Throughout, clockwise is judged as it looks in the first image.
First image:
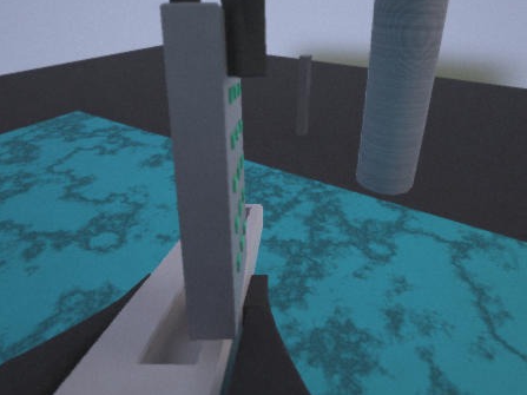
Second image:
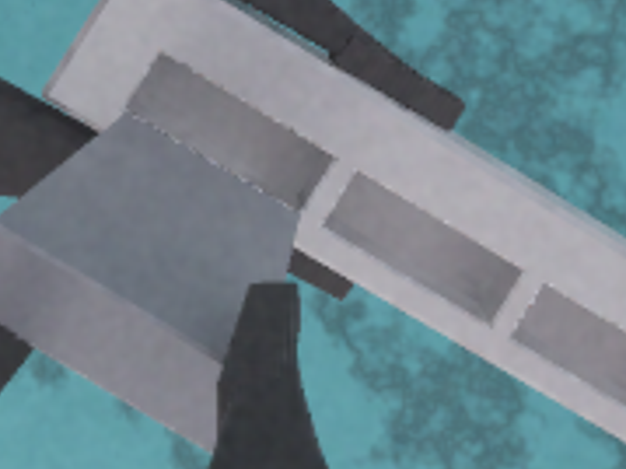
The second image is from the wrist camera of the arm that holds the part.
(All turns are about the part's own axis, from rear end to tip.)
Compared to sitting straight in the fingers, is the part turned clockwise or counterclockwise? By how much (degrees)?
clockwise, 31.6°
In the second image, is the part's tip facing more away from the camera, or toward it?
away
